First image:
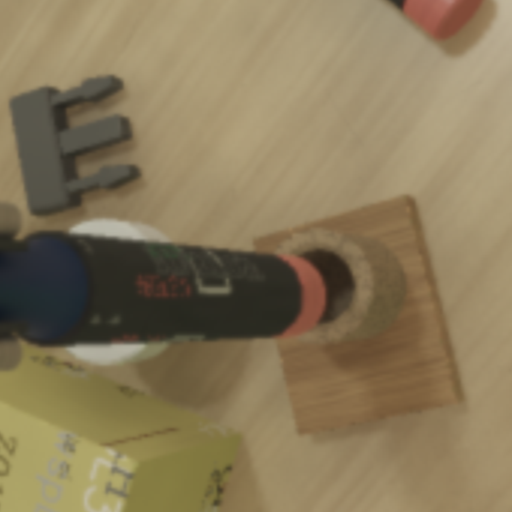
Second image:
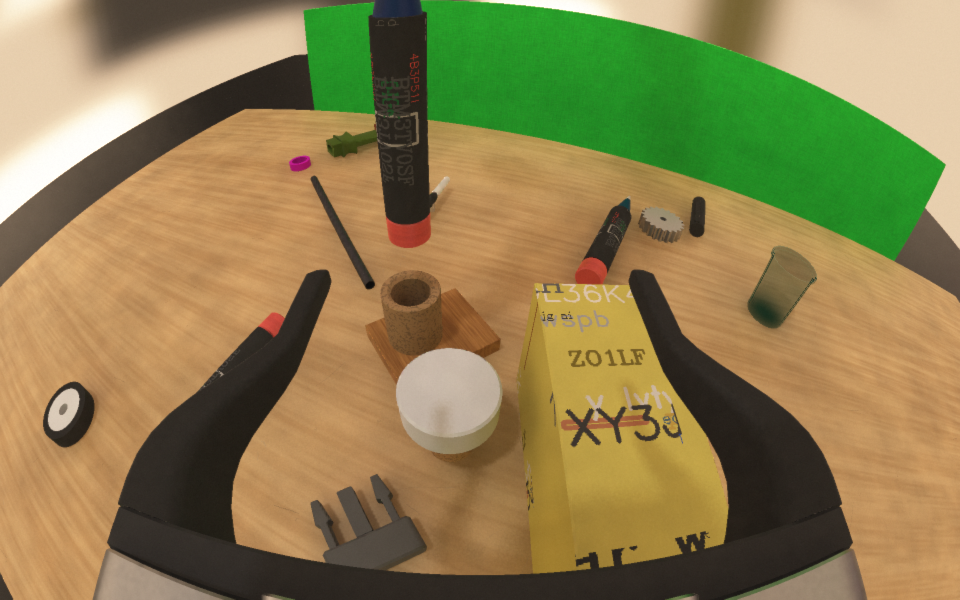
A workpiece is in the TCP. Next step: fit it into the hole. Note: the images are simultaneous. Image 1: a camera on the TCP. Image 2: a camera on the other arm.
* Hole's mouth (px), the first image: [316, 286]
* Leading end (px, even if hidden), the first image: [289, 296]
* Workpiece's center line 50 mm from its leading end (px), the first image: [178, 293]
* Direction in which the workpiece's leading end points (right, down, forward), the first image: [0.50, 0.01, 0.86]
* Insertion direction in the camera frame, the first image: [0.45, 0.00, 0.89]
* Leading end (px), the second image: [409, 235]
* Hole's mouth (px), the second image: [410, 289]
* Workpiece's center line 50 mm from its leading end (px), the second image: [402, 127]
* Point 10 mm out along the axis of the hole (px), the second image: [408, 273]
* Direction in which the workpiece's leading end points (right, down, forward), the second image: [-0.05, 0.67, 0.74]
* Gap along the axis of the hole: 27.8 mm
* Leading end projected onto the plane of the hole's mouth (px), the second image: [413, 283]
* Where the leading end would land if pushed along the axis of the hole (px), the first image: [329, 296]
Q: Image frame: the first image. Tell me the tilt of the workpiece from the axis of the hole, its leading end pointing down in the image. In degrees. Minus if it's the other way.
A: 1
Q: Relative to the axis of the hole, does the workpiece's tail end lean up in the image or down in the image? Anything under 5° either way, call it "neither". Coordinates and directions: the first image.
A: neither
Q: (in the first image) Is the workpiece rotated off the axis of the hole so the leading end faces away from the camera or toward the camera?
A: Toward
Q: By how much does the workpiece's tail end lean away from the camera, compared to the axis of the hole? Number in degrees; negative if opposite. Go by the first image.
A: 4
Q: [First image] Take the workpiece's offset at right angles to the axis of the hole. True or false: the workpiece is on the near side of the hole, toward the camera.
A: True
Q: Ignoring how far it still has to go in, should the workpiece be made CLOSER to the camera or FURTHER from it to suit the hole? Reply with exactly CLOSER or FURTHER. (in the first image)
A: FURTHER
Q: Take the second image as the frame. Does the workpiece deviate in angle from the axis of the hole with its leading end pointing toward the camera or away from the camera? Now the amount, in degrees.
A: Away, 4°
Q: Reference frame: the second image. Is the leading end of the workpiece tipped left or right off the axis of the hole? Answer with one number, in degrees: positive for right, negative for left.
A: 0
